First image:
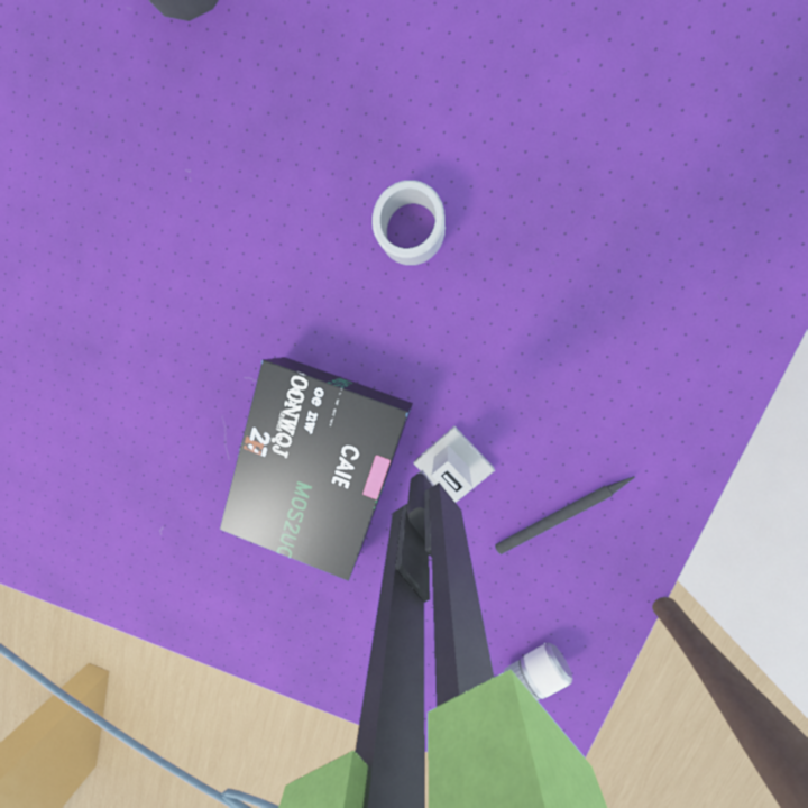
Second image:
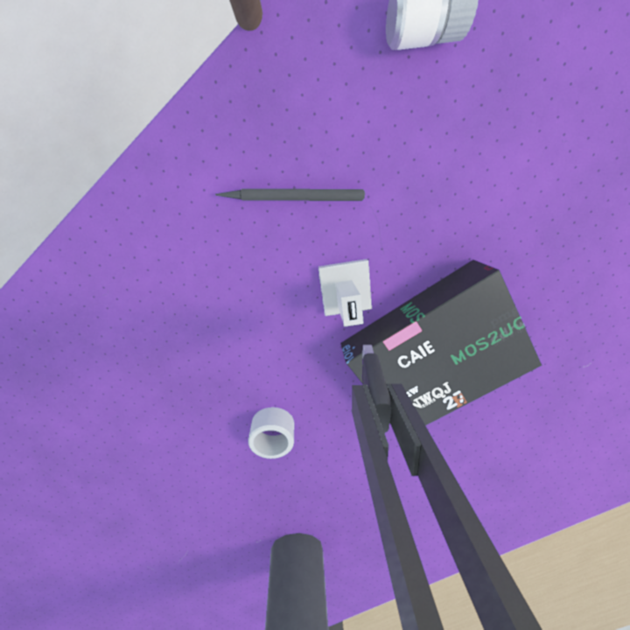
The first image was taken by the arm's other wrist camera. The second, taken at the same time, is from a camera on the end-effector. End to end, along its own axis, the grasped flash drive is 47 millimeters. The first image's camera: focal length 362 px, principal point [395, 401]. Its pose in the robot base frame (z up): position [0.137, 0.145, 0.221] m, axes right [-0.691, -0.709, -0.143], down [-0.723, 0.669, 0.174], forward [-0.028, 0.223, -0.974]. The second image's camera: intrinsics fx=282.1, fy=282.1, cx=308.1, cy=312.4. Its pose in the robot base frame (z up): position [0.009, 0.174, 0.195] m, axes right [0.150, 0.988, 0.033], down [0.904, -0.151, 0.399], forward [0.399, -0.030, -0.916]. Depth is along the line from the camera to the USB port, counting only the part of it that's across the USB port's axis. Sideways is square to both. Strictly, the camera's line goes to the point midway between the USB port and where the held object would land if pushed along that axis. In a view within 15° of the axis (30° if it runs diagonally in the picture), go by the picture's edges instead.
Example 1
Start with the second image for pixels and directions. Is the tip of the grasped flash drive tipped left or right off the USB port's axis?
Right
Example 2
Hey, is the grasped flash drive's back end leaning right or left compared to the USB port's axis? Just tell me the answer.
Left
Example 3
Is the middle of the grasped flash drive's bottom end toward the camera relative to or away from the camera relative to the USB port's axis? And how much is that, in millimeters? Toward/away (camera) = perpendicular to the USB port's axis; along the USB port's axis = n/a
Away, 15.2 mm
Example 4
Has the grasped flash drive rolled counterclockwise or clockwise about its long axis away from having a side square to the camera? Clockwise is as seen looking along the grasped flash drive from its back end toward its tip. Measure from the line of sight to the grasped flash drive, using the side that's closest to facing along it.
Clockwise
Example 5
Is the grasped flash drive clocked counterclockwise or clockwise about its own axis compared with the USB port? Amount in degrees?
Clockwise, 7°
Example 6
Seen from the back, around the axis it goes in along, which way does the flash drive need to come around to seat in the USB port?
Counterclockwise
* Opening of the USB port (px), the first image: [451, 481]
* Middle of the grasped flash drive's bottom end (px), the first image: [426, 482]
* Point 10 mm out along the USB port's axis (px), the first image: [452, 489]
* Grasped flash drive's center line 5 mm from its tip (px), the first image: [426, 486]
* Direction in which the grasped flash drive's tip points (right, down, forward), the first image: [0.08, -0.11, 0.99]
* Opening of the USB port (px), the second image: [352, 310]
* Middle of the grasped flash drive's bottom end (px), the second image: [366, 354]
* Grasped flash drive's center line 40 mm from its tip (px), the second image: [378, 406]
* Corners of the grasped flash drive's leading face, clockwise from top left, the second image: [363, 344], [371, 344], [370, 363], [362, 363]
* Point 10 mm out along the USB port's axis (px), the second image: [355, 317]
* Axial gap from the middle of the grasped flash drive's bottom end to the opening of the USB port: 26.0 mm
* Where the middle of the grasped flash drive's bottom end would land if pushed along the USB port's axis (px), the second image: [357, 332]
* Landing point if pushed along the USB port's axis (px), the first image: [429, 463]
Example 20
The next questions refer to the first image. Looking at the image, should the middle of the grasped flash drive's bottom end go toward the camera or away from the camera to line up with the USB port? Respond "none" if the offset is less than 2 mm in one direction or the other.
Away
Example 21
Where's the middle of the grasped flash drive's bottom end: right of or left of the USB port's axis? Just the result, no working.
Left
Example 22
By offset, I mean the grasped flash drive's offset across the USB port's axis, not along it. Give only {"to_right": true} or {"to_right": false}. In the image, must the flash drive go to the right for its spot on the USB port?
{"to_right": true}
